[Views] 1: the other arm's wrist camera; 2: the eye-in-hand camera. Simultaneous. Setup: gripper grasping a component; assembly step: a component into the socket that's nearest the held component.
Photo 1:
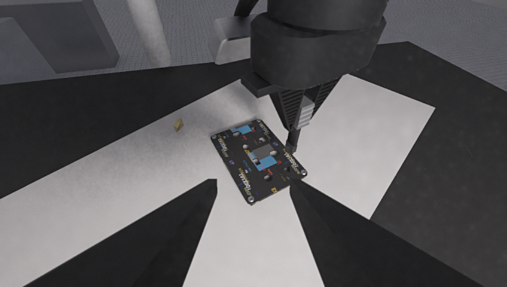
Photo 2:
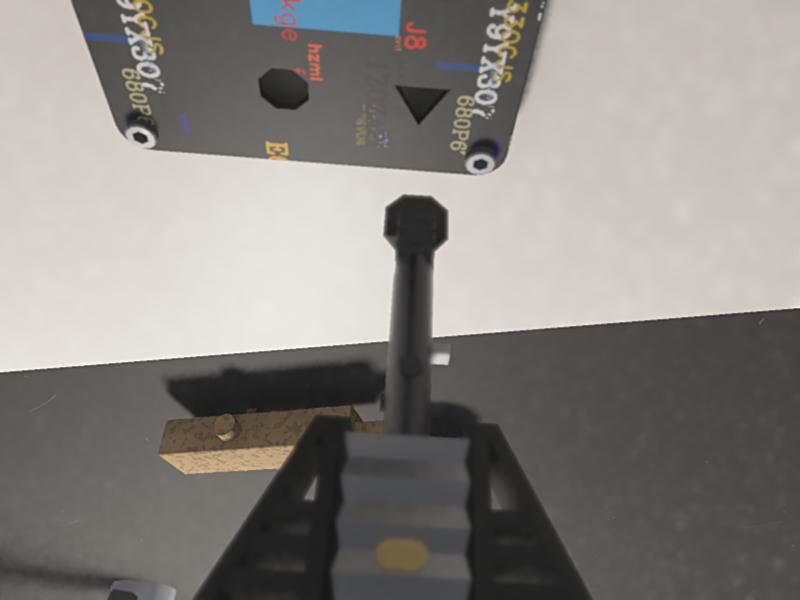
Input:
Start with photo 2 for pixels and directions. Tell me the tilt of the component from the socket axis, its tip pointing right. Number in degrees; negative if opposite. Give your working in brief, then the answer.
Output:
Tip at (417, 200)
50 mm back along its center line: (402, 499)
If it were straight, that would be at (402, 499)
The difference has a component of 0.0 px left
At about 8.13 px/mm, that's 0.0 / 8.13 = 0.0 mm
Its back end leans asin(0.0 / 50) = 0° that way
=> 0
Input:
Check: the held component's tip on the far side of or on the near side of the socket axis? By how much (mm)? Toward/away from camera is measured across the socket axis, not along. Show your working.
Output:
Photo 2: tip at (417, 200), socket at (421, 100)
Photo 1: tip at (289, 152), socket at (287, 169)
Let g be the gap along the axis, d the offset away from photo 2's camera, and s the offset to the right in photo 2
s ≈ 0.1 mm
In photo 2 it looks 15.8 mm out along the axis: 0.63 g + 0.78 d = 15.8
In photo 1 it looks 17.5 mm out along the axis: 0.59 g - 0.53 d + 0.6 s = 17.5
Solving: g = 27.7 mm, d = -2.1 mm
=> 2.1 mm to the near side
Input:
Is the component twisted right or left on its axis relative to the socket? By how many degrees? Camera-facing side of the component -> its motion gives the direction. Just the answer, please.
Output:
2° left
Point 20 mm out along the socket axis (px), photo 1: (289, 158)
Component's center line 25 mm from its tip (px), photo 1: (293, 136)
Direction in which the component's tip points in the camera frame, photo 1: [-0.01, 0.67, 0.74]
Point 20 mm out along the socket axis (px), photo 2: (417, 175)
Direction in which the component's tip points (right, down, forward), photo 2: [0.05, -0.82, 0.57]
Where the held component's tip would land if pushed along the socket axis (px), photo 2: (422, 92)
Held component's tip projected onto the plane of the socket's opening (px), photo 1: (286, 167)
